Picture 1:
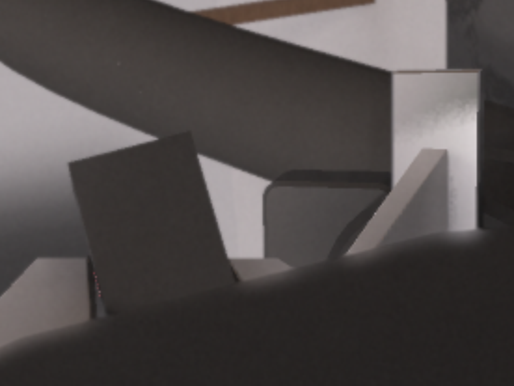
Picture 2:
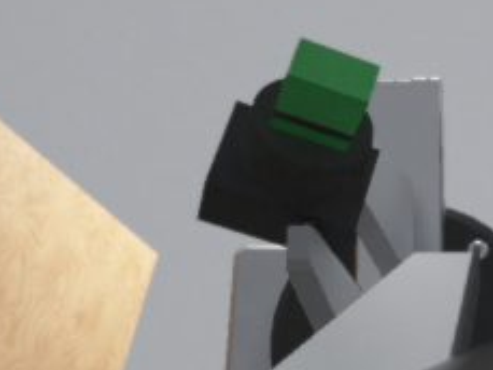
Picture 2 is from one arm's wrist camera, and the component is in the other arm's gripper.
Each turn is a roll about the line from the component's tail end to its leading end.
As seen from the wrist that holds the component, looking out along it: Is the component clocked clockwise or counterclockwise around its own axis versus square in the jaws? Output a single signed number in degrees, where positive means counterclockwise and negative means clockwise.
14.5
